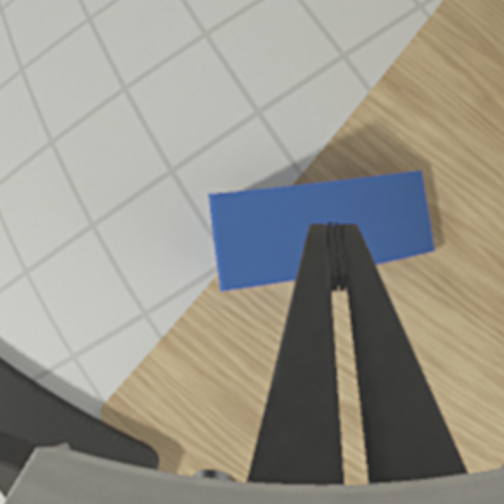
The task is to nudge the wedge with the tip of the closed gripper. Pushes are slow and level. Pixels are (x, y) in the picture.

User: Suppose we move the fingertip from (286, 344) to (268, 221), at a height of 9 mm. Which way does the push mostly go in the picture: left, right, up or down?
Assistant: up

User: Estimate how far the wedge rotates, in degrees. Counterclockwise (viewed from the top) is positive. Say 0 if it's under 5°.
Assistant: -26
